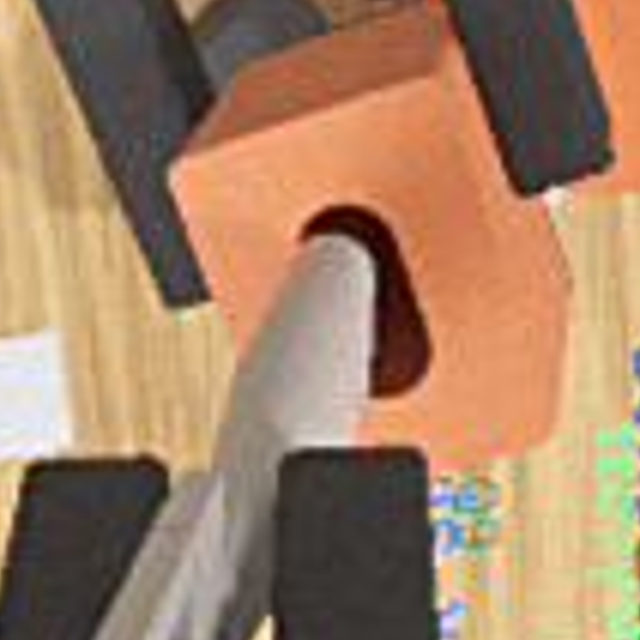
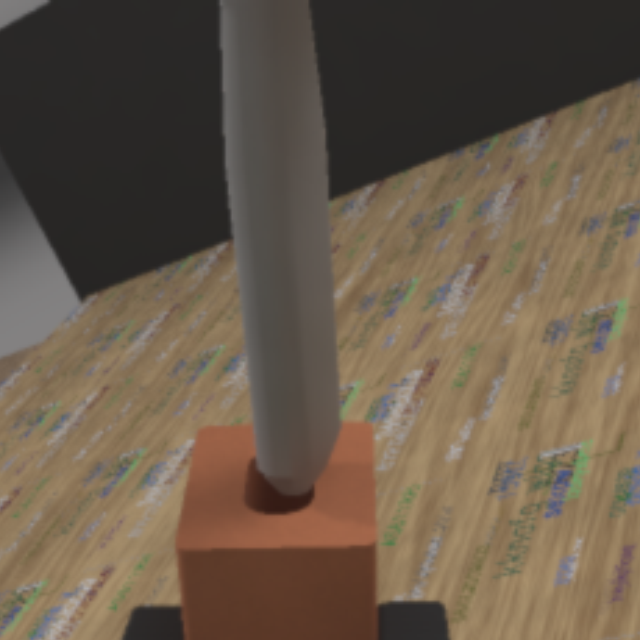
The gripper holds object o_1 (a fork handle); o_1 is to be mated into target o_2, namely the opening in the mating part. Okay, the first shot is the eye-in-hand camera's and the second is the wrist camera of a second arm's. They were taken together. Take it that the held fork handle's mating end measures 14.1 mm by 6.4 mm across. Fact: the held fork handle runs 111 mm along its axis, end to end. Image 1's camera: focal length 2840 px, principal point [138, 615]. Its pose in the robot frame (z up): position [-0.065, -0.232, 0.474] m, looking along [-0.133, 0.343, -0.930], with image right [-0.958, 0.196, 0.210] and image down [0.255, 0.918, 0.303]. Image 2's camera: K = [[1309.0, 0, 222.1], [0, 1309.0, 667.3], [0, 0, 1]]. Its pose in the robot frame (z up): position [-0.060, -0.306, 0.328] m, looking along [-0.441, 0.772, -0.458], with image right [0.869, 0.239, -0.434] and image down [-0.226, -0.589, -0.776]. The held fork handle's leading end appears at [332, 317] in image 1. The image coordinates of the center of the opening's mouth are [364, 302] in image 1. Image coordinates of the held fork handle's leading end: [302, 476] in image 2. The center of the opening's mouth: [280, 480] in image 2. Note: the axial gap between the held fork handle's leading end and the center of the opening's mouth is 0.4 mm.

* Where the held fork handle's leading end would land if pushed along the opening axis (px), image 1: [333, 315]
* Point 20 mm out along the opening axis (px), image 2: [271, 310]
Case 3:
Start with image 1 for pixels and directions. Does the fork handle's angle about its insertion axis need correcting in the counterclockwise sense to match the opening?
Yes.
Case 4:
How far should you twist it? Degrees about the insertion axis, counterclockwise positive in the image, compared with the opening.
+22
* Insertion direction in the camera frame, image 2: [0.07, 0.80, 0.59]
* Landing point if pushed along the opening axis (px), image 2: [302, 479]
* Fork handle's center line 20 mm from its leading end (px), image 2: [289, 309]
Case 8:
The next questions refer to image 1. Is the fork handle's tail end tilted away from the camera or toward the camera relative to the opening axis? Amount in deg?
3° toward
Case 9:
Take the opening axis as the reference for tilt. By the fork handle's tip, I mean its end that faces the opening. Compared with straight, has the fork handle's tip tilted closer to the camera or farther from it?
Farther from the camera.
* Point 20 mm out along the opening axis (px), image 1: [335, 384]
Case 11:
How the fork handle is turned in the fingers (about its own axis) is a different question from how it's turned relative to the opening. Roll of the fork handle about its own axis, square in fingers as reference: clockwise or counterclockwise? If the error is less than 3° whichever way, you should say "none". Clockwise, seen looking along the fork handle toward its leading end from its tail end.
Clockwise
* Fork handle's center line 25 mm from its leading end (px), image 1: [297, 402]
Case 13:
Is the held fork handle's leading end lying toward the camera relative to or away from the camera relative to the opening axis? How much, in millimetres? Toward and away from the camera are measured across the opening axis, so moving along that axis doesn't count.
2 mm away
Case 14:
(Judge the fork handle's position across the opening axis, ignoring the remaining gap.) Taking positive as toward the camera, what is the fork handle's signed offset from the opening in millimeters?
-2 mm
